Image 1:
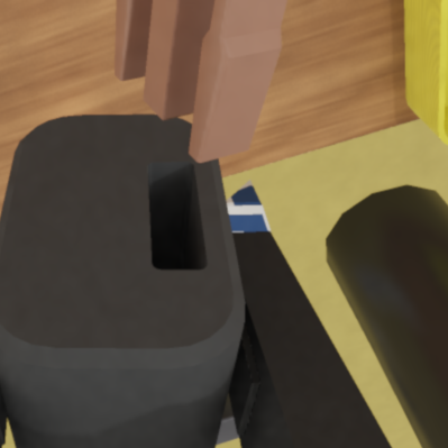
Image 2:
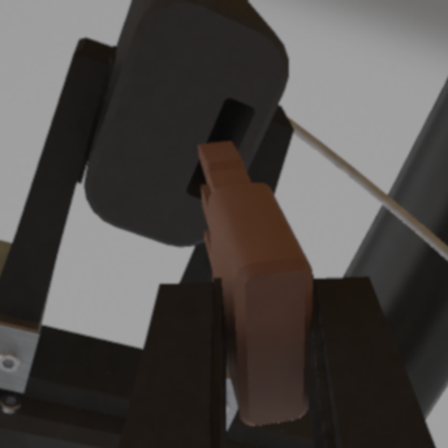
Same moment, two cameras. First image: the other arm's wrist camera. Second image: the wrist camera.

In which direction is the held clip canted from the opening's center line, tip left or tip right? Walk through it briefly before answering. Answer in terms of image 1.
Tip at (176, 108)
10 mm back along its center line: (191, 4)
If it were straight, that would be at (184, 3)
The difference has a component of 7.6 px right
At about 11.88 px/mm, that's 7.6 / 11.88 = 0.6 mm
Its rear end leans asin(0.6 / 10) = 3° that way, so its tip points left
Answer: left
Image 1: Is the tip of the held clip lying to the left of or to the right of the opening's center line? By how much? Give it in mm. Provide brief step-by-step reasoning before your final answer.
Tip at (176, 108), opening at (174, 210)
Gap along the axis ≈ 14.8 mm
Pushed straight in, it lands at (168, 223)
Its miss has a component of 5.6 px left
Scale that way ≈ 8.68 px/mm
Offset = 5.6 / 8.68 = 0.6 mm
Answer: 0.6 mm left
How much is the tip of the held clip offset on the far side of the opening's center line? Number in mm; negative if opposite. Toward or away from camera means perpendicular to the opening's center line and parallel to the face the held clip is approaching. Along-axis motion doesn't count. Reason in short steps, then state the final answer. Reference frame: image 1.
Image 1: tip at (176, 108), opening at (174, 210)
Image 2: tip at (217, 192), opening at (219, 152)
Let g be the gap along the axis, d the offset away from image 1's camera, and s the offset to the right in image 1
s ≈ -0.6 mm
In image 1 it looks 9.9 mm out along the axis: 0.76 g + 0.64 d = 9.9
In image 2 it looks 6.1 mm out along the axis: 0.34 g - 0.67 d + 0.66 s = 6.1
Solving: g = 14.8 mm, d = -2.2 mm
Answer: -2.2
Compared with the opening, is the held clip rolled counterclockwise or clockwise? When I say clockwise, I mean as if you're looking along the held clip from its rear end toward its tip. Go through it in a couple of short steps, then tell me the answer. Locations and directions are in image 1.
Across its tip, its midline runs from (151, 114) to (200, 102)
Matched to the opening, that would run from (148, 107) to (204, 109)
So it's rolled about 27° counterclockwise
Answer: counterclockwise
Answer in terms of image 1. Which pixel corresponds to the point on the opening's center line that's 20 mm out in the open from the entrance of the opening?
(188, 46)
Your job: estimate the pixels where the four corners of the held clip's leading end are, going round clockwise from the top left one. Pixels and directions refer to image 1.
(113, 73), (159, 63), (250, 149), (198, 163)
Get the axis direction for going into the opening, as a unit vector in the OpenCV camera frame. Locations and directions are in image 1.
[0.03, 0.70, 0.72]
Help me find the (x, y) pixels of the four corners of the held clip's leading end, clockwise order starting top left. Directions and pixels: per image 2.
(197, 144), (232, 140), (236, 236), (204, 240)
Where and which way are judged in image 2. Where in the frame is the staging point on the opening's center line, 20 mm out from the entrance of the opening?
(231, 195)
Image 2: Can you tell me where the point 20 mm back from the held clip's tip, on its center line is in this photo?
(238, 251)
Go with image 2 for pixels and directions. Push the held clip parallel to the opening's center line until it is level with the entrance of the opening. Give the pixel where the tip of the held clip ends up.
(210, 161)
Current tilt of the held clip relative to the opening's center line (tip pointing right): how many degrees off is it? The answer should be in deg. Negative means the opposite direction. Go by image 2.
-3
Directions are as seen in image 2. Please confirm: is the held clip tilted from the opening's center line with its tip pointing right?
no
